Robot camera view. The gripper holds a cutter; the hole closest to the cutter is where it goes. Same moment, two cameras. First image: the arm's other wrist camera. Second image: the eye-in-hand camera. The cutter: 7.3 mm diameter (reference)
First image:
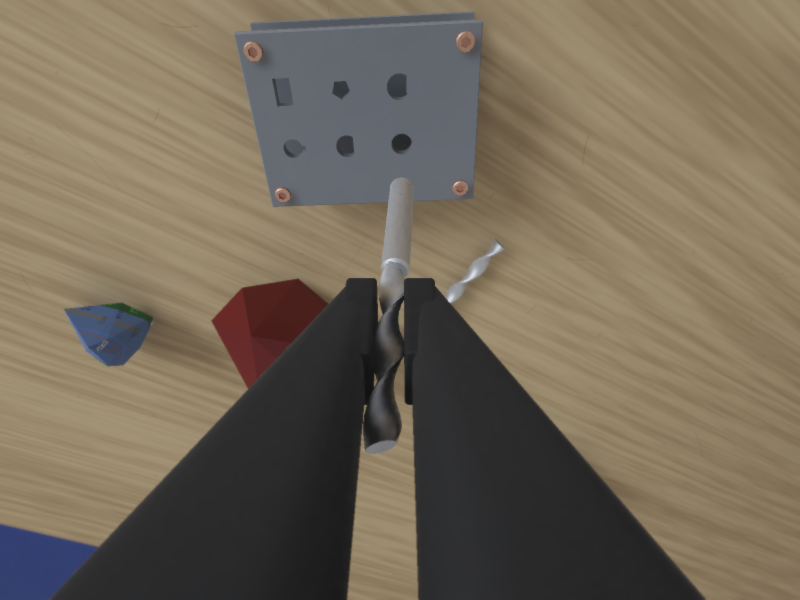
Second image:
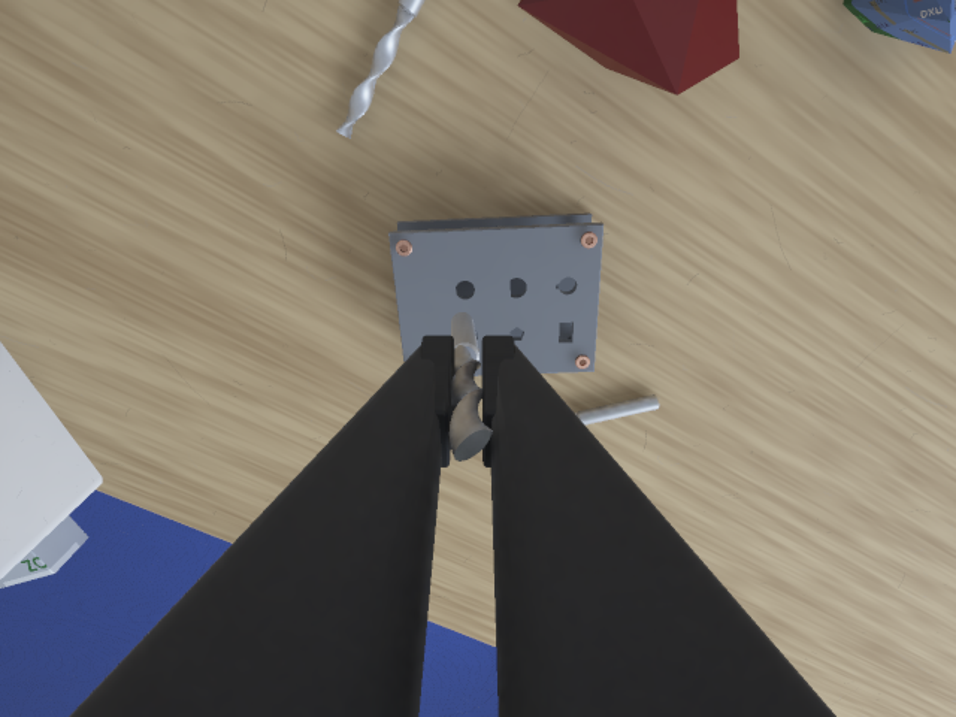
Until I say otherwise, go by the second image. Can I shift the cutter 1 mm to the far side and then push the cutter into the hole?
No. Swing the cutter's back end 2.1° left and 8.4° to the far side, pivoting on its leading end. Then make that move, and slide it straight in.
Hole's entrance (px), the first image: (401, 144)
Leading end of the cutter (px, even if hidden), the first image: (402, 186)
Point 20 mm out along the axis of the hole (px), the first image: (401, 164)
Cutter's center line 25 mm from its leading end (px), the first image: (398, 237)
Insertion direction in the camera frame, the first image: [0.00, -0.61, 0.80]
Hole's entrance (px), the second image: (465, 290)
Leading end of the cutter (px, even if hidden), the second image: (462, 322)
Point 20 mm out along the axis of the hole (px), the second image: (463, 307)
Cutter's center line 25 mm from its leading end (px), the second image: (463, 342)
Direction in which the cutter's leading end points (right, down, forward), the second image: [-0.05, -0.29, 0.95]
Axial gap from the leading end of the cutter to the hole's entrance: 37 mm
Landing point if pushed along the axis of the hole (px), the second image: (465, 288)
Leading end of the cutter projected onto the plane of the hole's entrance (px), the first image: (401, 145)

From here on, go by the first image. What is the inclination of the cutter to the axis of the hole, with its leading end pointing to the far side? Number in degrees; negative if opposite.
-8.1

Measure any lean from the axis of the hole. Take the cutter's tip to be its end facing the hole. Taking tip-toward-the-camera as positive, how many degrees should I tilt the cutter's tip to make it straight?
-8.1 degrees

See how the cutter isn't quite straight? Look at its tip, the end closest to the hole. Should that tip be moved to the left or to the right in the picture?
Left

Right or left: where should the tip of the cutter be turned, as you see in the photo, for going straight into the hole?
left
